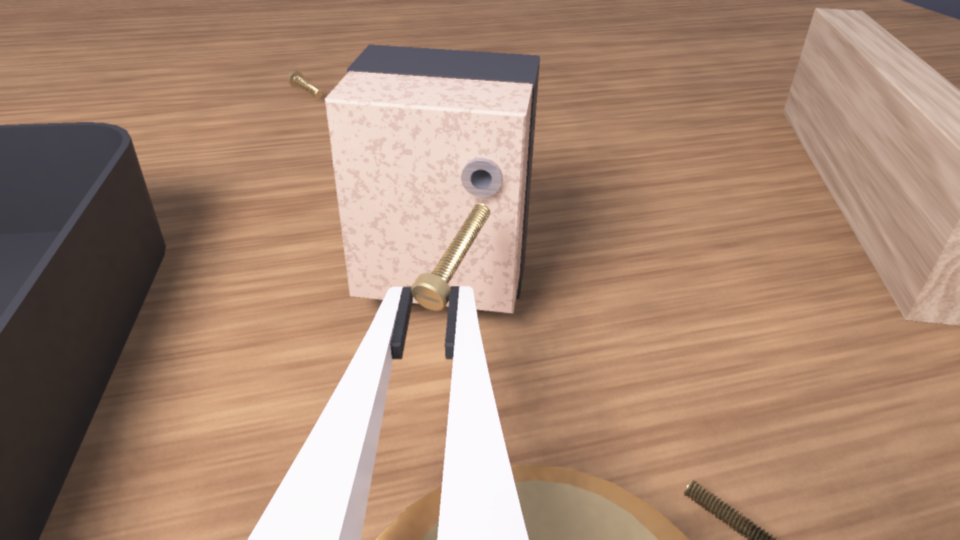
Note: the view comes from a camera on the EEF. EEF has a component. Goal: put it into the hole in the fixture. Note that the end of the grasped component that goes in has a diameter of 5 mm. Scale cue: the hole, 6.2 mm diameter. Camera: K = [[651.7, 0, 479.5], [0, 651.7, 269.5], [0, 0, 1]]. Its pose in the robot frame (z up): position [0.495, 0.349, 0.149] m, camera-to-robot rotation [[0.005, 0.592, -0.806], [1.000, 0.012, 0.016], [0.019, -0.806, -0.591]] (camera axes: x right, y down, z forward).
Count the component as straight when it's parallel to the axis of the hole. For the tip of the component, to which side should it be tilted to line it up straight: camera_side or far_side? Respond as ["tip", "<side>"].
["tip", "far_side"]
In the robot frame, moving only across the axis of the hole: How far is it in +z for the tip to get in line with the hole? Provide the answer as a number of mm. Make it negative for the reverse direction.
2.9
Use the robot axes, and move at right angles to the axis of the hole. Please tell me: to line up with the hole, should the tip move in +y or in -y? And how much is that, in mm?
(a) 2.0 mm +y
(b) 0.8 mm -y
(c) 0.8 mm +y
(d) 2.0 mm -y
d
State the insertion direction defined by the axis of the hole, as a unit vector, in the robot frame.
[-0.99, 0.14, 0.00]
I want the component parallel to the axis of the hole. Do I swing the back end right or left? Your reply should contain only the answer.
right
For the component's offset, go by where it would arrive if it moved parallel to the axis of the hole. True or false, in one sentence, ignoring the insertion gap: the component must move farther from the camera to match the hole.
False, it must not move farther from the camera.
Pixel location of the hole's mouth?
(481, 179)
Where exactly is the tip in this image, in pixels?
(482, 209)
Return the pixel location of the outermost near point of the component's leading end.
(483, 203)
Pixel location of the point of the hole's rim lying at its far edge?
(478, 188)
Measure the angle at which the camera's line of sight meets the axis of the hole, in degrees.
29
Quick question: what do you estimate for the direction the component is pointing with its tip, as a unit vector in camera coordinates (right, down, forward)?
[0.40, -0.70, 0.60]
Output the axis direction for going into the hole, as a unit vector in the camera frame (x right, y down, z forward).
[0.14, -0.58, 0.80]
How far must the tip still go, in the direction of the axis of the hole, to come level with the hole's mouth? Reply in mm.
11.5 mm
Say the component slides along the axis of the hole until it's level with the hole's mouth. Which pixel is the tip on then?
(488, 189)
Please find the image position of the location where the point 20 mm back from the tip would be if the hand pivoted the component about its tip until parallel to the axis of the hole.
(471, 251)
